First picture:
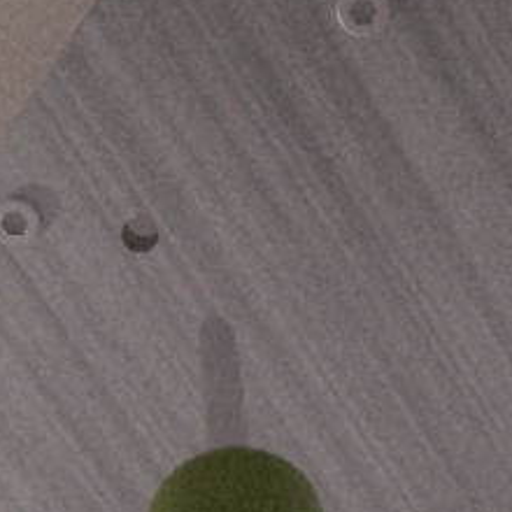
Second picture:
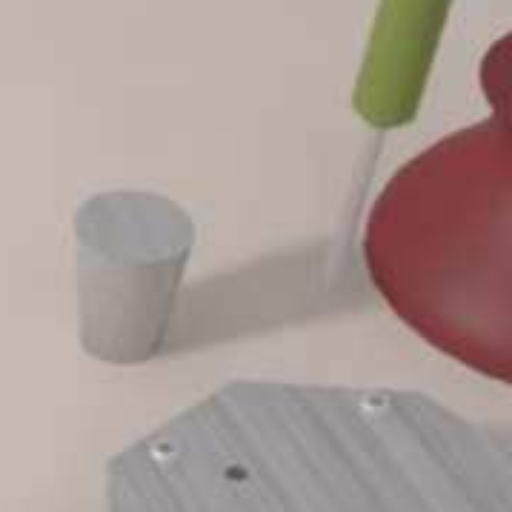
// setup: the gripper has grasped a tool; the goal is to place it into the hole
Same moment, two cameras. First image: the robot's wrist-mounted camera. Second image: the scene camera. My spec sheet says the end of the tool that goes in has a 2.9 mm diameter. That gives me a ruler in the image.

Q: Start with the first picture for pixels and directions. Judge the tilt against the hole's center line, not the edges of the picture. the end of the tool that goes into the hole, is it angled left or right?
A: left

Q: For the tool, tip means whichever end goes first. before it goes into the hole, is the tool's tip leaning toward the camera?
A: no

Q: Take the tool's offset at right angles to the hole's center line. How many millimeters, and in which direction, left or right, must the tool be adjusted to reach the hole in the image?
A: 7 mm, left

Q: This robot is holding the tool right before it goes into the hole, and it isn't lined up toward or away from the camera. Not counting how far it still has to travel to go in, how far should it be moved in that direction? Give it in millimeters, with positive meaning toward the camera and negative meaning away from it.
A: -7 mm

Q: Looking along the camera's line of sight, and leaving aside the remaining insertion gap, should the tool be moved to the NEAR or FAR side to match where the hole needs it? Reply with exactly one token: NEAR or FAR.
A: FAR
